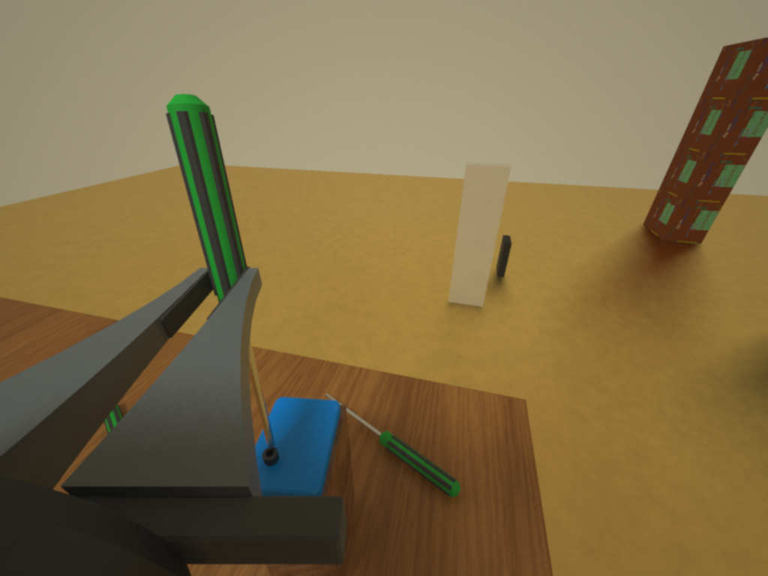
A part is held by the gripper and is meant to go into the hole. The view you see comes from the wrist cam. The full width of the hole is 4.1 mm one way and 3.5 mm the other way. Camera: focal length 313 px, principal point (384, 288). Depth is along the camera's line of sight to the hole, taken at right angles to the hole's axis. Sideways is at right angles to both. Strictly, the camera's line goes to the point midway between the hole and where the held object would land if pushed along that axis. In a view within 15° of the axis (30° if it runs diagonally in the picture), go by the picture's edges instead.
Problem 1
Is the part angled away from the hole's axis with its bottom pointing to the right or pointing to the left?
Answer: left
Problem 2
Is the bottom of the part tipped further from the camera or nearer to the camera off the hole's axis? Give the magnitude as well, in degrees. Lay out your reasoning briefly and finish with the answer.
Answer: Bottom at (271, 446)
50 mm back along its center line: (249, 357)
If it were straight, that would be at (247, 371)
The difference has a component of 14.0 px further from the camera
At about 1.62 px/mm, that's 14.0 / 1.62 = 8.6 mm
Its rear end leans asin(8.6 / 50) = 10° that way, so its bottom points nearer to the camera
Final answer: nearer, 10 degrees
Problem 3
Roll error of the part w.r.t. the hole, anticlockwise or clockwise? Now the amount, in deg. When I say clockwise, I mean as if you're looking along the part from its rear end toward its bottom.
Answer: Can't tell exactly from this view: somewhere between 18 degrees clockwise and 19 degrees anticlockwise. A closer look or another angle would help.
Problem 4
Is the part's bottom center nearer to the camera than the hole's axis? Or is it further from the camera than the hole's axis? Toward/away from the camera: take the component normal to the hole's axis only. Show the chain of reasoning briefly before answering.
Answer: Bottom at (271, 446), hole at (269, 453)
Gap along the axis ≈ 0.4 mm
Pushed straight in, it lands at (271, 447)
Its miss has a component of 4.4 px further from the camera
Scale that way ≈ 1.82 px/mm
Offset = 4.4 / 1.82 = 2.4 mm
Final answer: further
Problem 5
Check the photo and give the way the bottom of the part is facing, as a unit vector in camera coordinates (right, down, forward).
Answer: [0.05, 0.93, 0.37]
